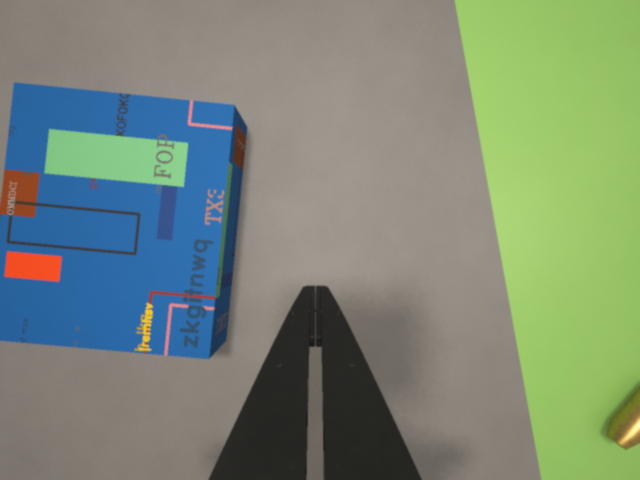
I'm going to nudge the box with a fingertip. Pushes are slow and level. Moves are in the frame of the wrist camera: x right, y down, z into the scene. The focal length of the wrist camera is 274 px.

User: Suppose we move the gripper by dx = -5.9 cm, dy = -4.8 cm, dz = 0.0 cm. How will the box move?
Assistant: It slides, and turns counterclockwise by about 15° (seen from above).

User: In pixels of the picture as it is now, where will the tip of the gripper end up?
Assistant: [176, 176]

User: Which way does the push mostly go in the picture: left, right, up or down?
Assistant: left

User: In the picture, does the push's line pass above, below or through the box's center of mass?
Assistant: Above it
